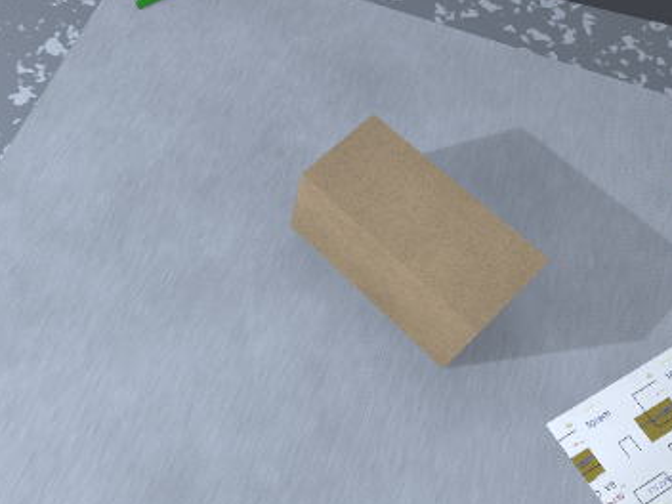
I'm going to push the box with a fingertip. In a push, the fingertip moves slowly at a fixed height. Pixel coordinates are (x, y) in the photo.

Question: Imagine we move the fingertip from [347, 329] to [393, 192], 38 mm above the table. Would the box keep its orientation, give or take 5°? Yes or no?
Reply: No
